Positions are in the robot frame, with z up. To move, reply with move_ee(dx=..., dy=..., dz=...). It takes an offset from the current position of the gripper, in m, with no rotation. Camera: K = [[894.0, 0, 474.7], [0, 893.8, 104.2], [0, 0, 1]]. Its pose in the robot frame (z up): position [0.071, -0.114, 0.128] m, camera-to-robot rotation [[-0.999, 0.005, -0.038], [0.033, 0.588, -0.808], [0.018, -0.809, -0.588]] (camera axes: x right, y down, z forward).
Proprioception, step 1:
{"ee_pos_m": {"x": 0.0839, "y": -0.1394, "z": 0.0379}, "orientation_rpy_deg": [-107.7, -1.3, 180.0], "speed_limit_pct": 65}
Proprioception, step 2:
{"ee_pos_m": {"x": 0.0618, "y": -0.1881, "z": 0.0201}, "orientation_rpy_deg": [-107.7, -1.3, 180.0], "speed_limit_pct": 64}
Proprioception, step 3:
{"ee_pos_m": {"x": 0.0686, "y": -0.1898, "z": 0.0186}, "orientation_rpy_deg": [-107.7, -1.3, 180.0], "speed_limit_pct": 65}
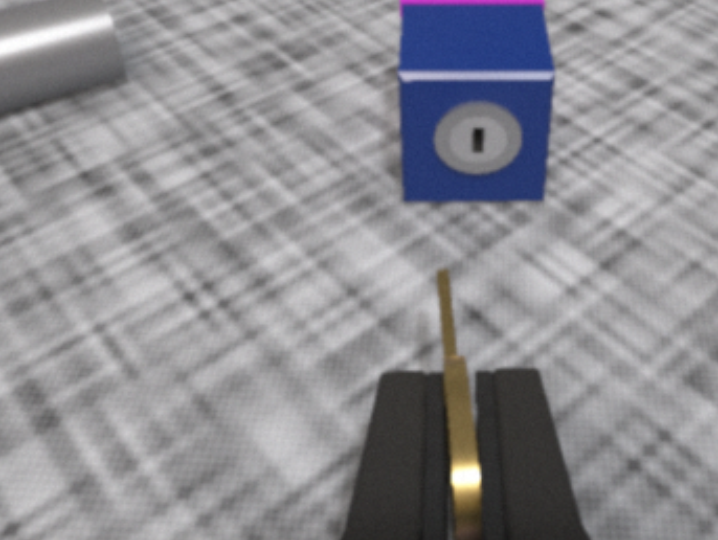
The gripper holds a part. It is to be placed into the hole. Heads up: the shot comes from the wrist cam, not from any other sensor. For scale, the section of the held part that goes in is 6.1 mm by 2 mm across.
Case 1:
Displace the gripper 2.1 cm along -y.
move_ee(dx=0.0000, dy=-0.0210, dz=0.0000)
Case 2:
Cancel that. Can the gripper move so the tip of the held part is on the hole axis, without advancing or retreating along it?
move_ee(dx=-0.0077, dy=0.0000, dz=-0.0032)
